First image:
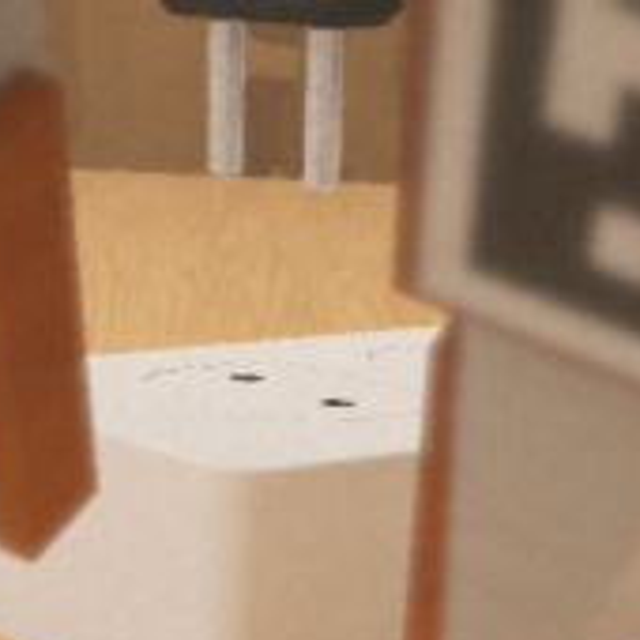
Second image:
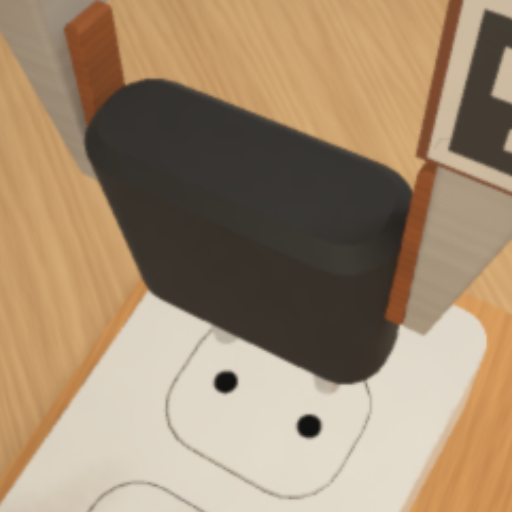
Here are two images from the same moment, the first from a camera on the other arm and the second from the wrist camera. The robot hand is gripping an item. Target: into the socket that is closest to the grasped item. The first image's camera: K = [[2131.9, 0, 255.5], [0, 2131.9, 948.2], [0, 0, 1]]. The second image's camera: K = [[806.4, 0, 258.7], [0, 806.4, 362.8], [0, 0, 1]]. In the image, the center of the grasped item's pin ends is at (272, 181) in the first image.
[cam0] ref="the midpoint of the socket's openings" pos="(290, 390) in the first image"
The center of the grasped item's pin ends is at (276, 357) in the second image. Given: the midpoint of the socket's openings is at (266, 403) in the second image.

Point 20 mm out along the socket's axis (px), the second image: (254, 365)
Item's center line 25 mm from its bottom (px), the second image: (263, 283)
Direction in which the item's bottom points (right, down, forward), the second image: [0.09, 0.40, 0.91]
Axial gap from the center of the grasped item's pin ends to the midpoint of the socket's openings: 2.5 cm
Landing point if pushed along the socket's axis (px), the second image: (288, 407)
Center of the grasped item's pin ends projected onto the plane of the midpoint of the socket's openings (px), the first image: (263, 385)

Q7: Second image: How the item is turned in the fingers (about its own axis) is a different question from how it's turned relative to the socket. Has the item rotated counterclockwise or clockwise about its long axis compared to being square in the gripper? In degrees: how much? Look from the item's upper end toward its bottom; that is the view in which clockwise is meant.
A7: Counterclockwise, 1.1°

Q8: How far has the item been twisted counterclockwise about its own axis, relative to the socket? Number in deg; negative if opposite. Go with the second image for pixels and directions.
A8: 1.1

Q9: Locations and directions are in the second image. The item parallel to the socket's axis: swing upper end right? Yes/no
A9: No

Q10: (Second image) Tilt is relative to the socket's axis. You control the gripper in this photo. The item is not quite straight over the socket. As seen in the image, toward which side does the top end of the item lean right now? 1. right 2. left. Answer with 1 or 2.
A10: 1

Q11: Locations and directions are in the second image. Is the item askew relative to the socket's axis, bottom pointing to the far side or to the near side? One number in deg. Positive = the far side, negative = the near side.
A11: -1.2

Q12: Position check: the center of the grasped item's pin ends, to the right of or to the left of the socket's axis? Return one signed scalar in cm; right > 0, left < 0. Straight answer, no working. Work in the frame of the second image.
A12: 0.4

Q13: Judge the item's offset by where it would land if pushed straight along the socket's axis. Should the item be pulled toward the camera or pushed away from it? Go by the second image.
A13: pushed
